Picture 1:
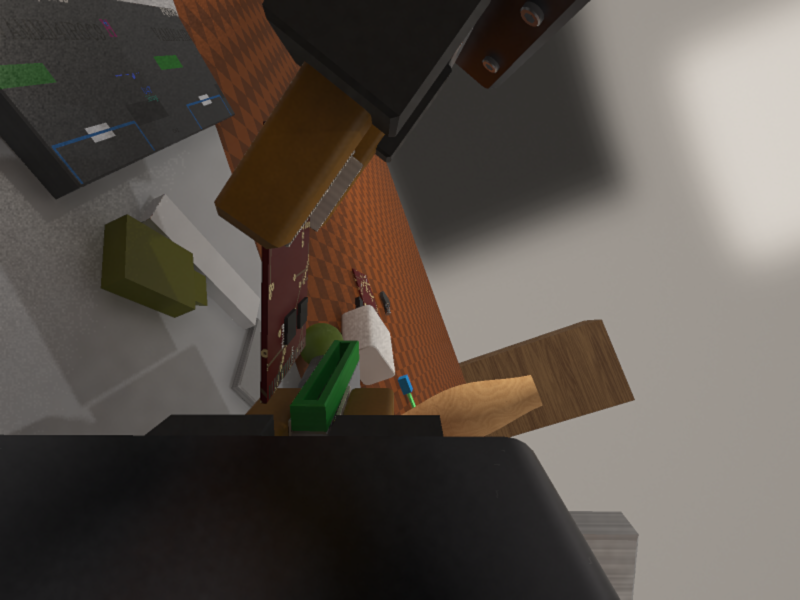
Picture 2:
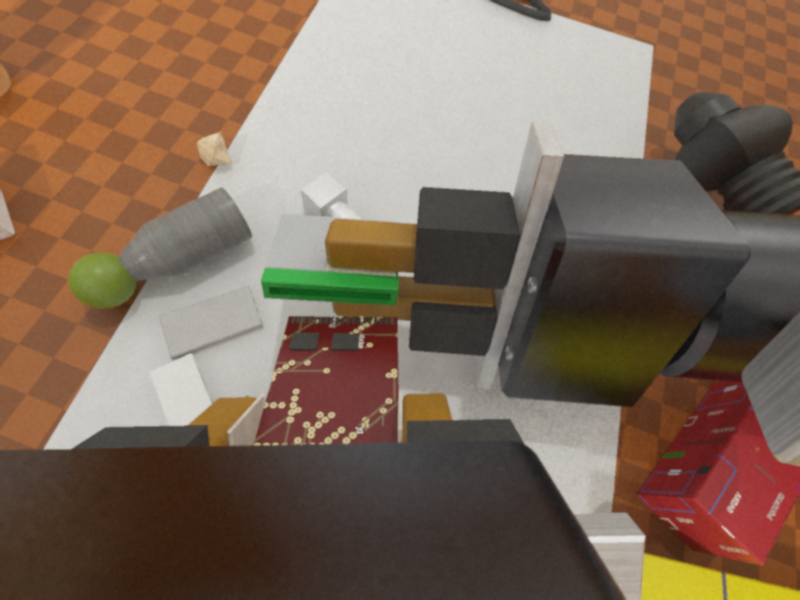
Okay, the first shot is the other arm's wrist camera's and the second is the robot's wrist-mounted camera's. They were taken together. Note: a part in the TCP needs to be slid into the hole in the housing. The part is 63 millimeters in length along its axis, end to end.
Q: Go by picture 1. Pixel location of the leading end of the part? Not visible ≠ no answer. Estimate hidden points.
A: (286, 370)
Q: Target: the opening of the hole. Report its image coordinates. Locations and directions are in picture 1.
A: (330, 366)
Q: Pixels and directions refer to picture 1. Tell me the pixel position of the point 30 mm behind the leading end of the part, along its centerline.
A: (289, 265)
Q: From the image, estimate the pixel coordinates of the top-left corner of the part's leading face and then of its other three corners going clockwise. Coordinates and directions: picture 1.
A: (300, 346), (305, 346), (266, 404), (260, 403)
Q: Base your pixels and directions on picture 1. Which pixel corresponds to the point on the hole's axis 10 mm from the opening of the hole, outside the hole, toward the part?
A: (328, 333)
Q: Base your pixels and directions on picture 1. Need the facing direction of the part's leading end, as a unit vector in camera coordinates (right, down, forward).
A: [-0.09, 0.97, 0.24]
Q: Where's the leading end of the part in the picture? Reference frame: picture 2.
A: (343, 317)
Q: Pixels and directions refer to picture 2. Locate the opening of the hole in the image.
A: (330, 294)
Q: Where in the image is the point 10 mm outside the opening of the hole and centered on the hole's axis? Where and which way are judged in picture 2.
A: (327, 315)
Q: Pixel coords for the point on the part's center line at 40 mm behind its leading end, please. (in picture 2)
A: (332, 408)
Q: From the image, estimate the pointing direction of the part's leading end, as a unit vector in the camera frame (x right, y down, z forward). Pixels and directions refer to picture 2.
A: [-0.01, -0.64, 0.76]
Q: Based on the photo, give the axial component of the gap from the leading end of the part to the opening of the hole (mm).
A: 0.4 mm
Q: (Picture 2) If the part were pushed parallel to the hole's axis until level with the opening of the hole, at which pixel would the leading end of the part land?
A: (343, 316)
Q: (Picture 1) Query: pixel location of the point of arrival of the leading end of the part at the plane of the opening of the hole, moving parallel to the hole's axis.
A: (286, 371)
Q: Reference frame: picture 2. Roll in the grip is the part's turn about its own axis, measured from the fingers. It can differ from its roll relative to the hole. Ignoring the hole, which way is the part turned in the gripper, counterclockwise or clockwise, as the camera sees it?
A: It's turned clockwise in the gripper.
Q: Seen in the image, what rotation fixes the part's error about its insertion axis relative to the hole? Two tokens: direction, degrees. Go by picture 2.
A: clockwise 3
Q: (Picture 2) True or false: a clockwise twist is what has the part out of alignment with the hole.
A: False
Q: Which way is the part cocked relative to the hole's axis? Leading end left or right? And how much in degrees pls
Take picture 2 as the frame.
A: right, 1°
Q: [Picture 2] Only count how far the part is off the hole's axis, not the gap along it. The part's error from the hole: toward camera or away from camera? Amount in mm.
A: Away from camera, 11.0 mm.
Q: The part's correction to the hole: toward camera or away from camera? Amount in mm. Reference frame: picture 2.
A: Toward camera, 11.0 mm.
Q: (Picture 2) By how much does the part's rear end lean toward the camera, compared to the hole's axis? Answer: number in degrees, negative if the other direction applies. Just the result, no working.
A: 5
